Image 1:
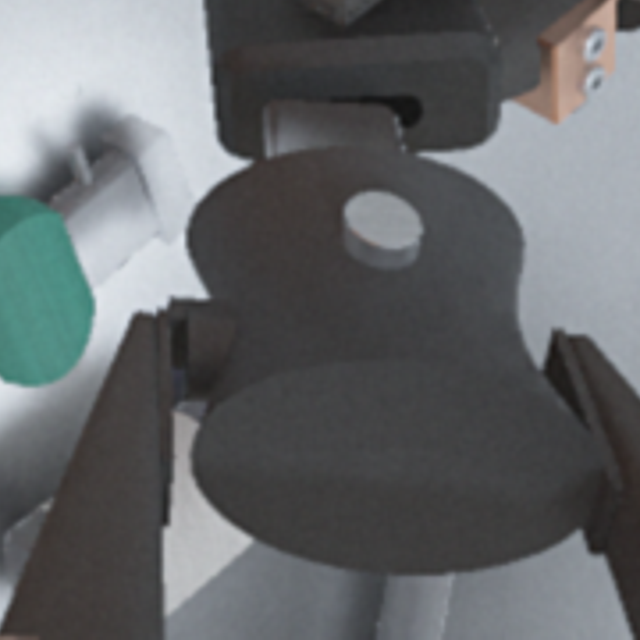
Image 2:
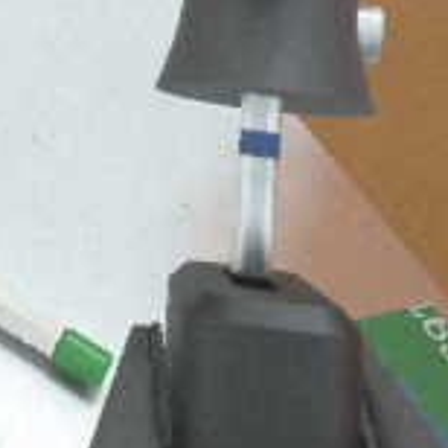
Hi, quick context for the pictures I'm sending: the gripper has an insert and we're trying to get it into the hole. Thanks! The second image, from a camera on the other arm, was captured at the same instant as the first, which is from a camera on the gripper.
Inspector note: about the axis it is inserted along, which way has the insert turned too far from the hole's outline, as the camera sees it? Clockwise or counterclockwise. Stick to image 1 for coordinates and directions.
clockwise
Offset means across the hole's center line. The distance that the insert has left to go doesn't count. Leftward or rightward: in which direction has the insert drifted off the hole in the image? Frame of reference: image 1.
Leftward
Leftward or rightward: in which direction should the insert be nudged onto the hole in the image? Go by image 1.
Rightward
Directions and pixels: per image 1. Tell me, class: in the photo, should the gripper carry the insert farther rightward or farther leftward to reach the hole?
It should carry it farther rightward.
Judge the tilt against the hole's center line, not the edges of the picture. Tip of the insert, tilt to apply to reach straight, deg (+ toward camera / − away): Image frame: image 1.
2°
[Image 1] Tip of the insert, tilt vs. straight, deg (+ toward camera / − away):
-2°
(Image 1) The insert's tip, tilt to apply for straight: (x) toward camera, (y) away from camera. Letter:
x
